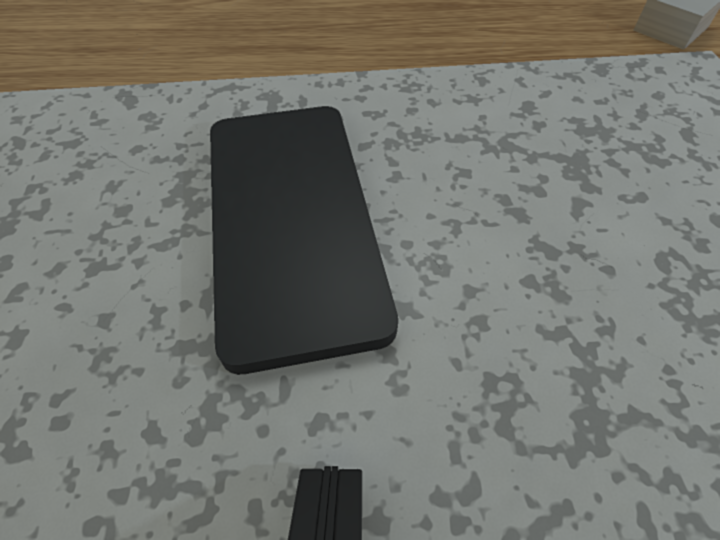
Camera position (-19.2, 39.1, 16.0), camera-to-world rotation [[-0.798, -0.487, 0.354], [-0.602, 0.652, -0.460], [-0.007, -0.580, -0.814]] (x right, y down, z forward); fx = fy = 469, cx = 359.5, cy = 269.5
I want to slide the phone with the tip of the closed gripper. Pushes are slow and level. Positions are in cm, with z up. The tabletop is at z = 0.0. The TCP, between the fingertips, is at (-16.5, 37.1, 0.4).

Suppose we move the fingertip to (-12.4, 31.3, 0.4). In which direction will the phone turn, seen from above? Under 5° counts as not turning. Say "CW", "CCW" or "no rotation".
CCW
